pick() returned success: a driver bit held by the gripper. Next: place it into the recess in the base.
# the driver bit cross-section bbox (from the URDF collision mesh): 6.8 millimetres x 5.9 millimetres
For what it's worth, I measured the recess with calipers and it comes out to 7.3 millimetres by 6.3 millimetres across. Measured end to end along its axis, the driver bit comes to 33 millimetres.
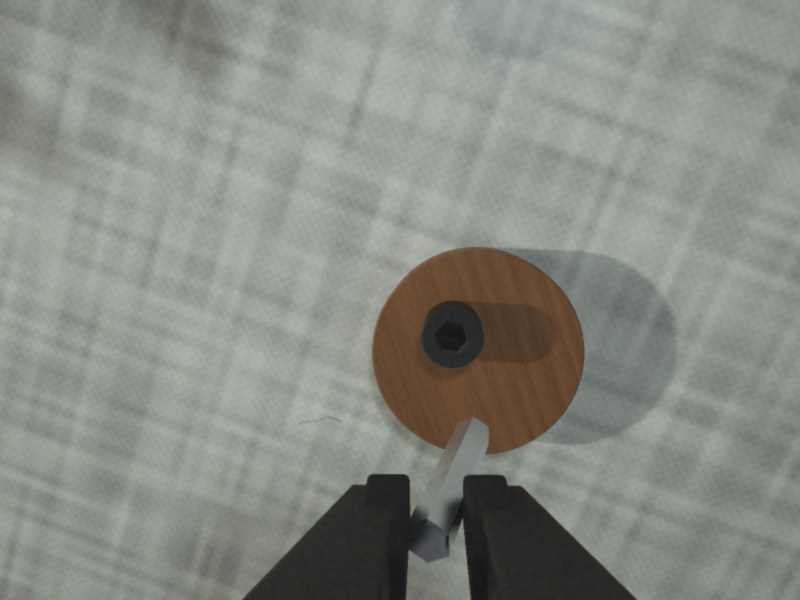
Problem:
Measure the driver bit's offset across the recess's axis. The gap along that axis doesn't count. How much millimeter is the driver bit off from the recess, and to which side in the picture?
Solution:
3.6 mm to the right
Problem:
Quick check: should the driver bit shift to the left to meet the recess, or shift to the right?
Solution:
It should shift to the left.
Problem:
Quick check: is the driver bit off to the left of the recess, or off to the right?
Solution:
It's off to the right.
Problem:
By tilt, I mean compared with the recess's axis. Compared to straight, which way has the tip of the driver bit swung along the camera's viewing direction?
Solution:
Toward the camera
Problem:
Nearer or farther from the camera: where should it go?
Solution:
nearer
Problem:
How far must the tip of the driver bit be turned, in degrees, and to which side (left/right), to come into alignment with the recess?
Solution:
13 degrees, left
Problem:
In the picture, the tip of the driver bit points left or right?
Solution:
right
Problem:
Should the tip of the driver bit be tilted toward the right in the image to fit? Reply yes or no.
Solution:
no
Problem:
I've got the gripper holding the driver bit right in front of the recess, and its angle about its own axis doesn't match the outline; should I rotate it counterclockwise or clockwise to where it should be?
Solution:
Rotate it 18° counterclockwise.
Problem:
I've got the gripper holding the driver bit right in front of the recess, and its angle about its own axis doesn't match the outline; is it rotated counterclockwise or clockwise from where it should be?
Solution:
It's rotated 18° clockwise from where it should be.
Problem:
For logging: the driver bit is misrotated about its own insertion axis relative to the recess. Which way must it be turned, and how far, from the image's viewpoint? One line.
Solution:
counterclockwise 18 degrees
